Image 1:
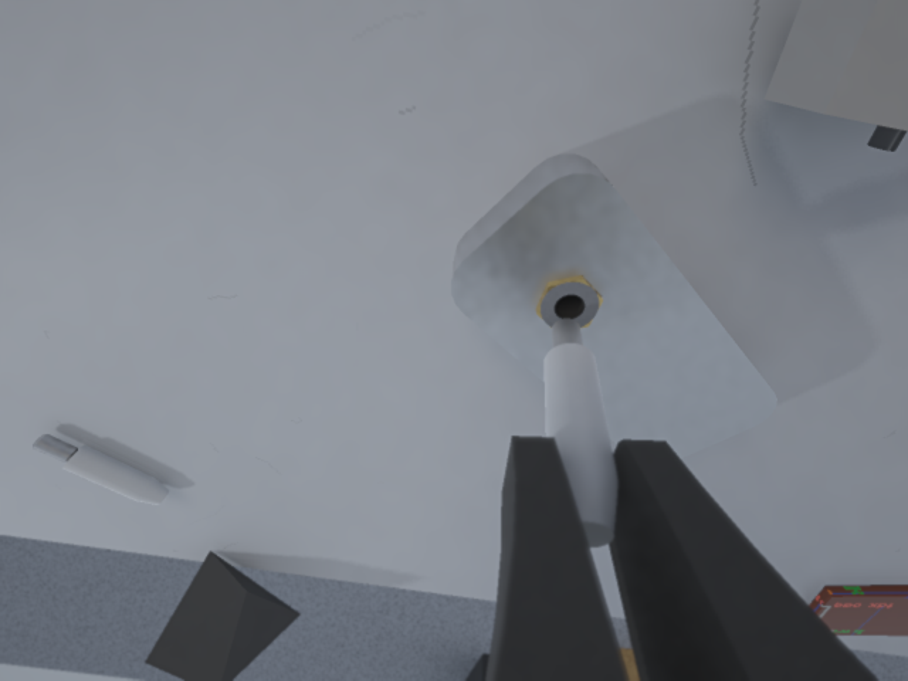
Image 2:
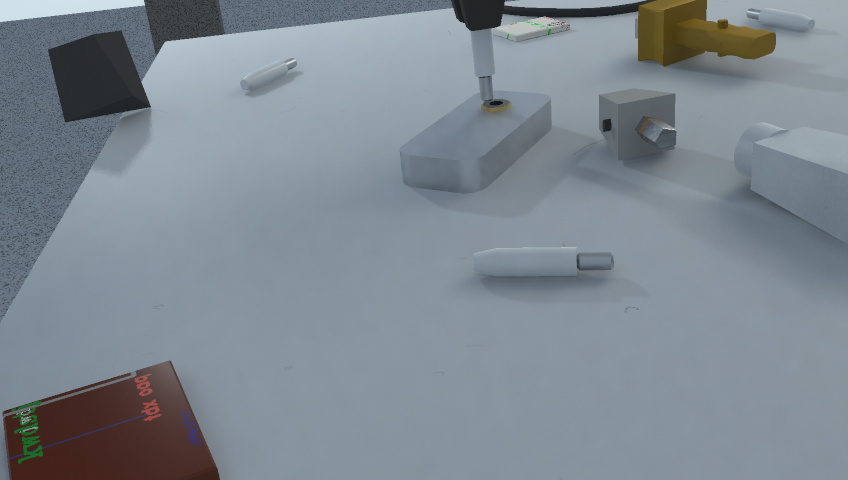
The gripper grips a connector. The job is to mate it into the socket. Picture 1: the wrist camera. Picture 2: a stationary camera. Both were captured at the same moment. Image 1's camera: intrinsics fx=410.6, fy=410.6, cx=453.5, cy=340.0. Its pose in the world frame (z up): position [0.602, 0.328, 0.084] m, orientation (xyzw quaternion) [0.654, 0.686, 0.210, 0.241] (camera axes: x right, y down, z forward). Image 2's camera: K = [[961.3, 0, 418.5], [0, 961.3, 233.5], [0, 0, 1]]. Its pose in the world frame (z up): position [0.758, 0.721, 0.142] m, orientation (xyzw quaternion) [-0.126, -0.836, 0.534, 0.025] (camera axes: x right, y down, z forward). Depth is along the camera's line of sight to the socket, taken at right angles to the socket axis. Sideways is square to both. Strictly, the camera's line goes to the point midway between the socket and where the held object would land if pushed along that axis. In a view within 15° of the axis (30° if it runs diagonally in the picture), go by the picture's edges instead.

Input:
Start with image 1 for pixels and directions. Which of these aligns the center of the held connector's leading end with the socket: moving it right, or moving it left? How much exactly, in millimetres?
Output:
Right, 1.8 mm

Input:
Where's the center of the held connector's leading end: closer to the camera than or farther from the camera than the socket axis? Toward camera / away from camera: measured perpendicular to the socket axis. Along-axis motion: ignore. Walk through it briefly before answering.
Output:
Image 1: tip at (565, 327), socket at (569, 307)
Image 2: tip at (487, 100), socket at (496, 103)
Let g be the gap along the axis, d the offset away from image 1's camera, and s the offset to the right in image 1
s ≈ -1.8 mm
In image 1 it looks 3.6 mm out along the axis: 0.56 g + 0.83 d + 0.02 s = 3.6
In image 2 it looks 1.5 mm out along the axis: 0.95 g - 0.2 d - 0.24 s = 1.5
Solving: g = 1.8 mm, d = 3.2 mm
=> Farther

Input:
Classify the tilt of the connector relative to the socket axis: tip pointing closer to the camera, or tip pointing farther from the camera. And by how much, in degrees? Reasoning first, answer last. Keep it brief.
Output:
Tip at (565, 327)
30 mm back along its center line: (578, 449)
If it were straight, that would be at (600, 451)
The difference has a component of 5.6 px closer to the camera
At about 4.55 px/mm, that's 5.6 / 4.55 = 1.2 mm
Its back end leans asin(1.2 / 30) = 2° that way, so its tip points farther from the camera
=> Farther, 2°

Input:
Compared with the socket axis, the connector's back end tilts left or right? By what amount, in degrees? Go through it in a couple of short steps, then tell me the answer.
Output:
Tip at (565, 327)
30 mm back along its center line: (578, 449)
If it were straight, that would be at (600, 451)
The difference has a component of 20.2 px left
At about 7.36 px/mm, that's 20.2 / 7.36 = 2.7 mm
Its back end leans asin(2.7 / 30) = 5° that way, so its tip points right
=> Left, 5°
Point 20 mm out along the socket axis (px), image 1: (590, 375)
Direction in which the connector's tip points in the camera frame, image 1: [0.16, -0.59, 0.79]
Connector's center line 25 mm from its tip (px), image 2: (481, 40)
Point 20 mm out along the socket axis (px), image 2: (493, 56)
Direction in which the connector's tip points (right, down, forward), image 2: [0.12, 0.93, 0.34]
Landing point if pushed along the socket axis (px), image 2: (487, 104)
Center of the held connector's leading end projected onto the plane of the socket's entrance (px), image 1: (564, 322)

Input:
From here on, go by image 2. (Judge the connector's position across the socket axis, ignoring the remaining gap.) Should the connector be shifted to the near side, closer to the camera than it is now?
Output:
No

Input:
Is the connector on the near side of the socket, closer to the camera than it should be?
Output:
Yes
